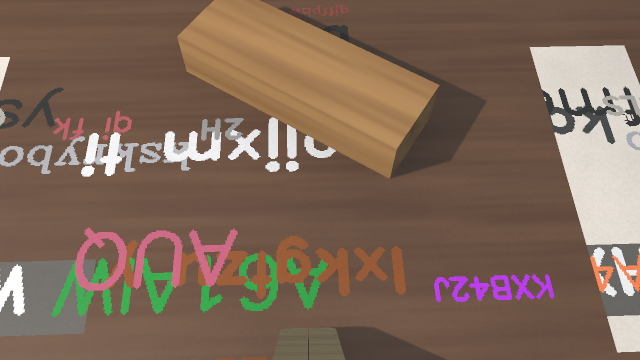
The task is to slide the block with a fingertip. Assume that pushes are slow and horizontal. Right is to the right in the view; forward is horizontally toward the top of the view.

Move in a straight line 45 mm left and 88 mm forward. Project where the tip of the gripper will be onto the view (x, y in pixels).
[159, 40]

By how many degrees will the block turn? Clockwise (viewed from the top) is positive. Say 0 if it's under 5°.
0
